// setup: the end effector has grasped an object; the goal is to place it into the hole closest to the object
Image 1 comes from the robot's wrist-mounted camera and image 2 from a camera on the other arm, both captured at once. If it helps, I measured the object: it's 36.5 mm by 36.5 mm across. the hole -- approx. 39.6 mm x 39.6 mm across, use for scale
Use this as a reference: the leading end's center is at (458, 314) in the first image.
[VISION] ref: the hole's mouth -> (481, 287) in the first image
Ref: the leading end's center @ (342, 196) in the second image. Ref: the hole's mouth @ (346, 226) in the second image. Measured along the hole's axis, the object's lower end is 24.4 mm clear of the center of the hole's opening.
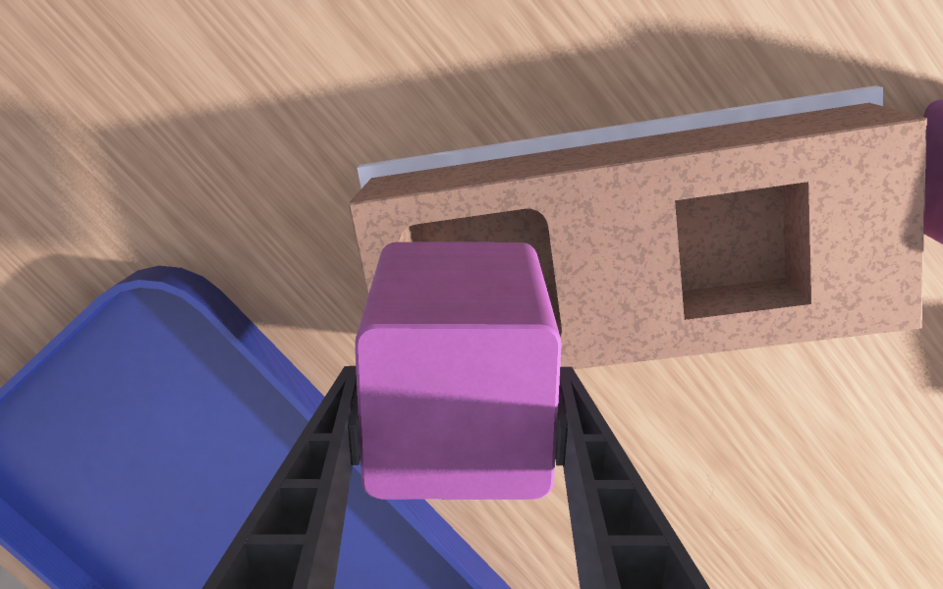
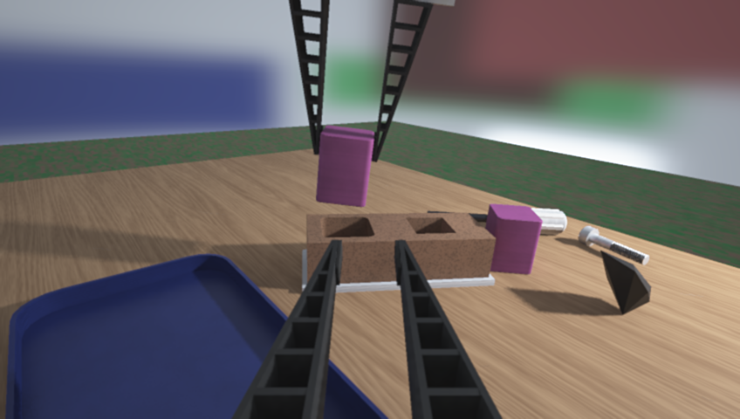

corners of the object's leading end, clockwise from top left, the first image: (382, 243), (535, 244), (529, 380), (387, 380)
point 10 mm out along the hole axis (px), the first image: (479, 300)
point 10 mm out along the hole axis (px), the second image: (347, 214)
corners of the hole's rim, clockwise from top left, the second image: (320, 217), (367, 216), (375, 236), (322, 237)
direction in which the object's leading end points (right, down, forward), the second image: [-0.12, 0.92, 0.38]
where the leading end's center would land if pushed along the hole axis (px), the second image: (341, 225)
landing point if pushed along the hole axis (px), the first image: (465, 282)
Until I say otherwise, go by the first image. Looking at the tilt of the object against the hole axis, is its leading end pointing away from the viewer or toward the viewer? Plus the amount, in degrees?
toward, 1 degree
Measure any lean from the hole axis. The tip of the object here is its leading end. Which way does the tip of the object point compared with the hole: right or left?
Left
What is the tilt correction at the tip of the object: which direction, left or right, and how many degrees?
Right, 4°
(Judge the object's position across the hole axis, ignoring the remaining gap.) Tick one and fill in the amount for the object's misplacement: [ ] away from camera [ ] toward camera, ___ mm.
Toward camera, 1 mm
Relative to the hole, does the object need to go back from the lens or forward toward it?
Back from the lens, 1 mm.
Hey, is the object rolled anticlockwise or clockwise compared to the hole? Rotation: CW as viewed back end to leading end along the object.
clockwise
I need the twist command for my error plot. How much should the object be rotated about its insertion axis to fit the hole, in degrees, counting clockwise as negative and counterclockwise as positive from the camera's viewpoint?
10°
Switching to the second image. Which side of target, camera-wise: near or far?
Far.
